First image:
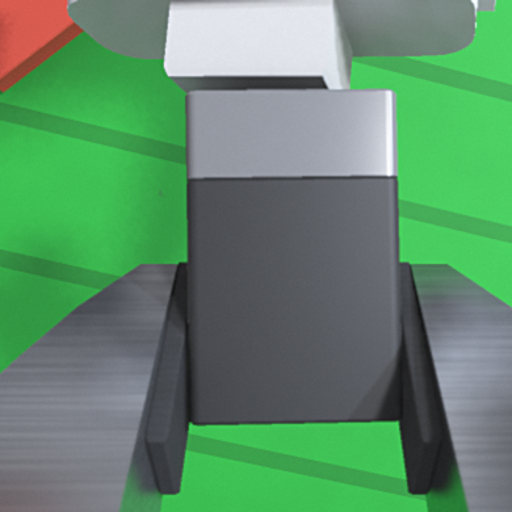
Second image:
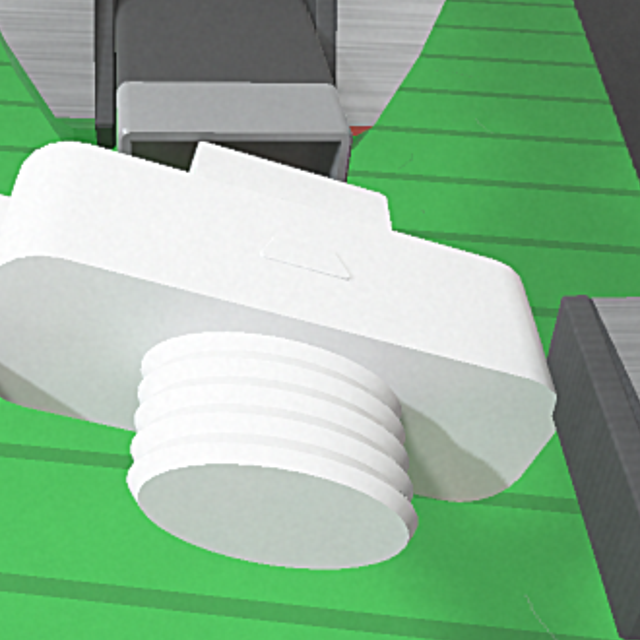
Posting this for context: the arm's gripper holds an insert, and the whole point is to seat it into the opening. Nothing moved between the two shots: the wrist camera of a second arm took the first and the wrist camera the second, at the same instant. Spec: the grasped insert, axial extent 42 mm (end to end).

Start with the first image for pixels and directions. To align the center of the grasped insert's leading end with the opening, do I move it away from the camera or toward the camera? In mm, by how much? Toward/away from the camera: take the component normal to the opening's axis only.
0 mm
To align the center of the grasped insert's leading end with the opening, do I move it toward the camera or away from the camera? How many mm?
0 mm
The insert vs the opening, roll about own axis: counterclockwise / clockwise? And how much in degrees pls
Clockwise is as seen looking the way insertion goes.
15° clockwise
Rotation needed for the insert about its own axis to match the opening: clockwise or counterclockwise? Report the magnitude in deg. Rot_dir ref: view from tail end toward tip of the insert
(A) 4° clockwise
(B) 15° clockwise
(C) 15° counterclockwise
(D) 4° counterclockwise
C
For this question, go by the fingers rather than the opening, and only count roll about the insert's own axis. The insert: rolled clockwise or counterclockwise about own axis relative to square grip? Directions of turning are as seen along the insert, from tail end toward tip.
clockwise
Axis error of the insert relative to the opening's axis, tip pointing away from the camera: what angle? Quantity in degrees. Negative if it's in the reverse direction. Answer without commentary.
0
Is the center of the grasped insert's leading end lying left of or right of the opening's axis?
left
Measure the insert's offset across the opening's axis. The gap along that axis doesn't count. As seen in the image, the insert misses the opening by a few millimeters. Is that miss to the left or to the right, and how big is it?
To the left, 4 mm
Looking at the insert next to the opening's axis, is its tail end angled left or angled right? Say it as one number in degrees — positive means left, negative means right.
-6
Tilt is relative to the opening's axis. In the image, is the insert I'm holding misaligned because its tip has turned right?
No
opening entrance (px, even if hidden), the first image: (290, 116)
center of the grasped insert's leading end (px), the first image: (260, 97)
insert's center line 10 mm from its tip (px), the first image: (267, 24)
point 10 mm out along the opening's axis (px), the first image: (288, 41)
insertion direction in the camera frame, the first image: [0.02, 1.00, -0.03]
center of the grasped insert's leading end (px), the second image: (270, 221)
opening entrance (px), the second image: (233, 207)
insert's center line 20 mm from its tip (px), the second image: (273, 340)
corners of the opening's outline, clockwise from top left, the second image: (130, 140), (341, 140), (324, 267), (133, 270)
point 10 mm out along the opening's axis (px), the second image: (242, 261)
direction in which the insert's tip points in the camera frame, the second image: [0.00, -0.68, 0.73]
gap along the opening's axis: 3 mm
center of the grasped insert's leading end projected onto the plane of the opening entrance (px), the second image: (268, 209)
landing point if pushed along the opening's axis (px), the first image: (260, 116)
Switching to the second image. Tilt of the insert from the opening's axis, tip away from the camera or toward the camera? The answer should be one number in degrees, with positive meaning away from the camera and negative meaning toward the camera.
+1
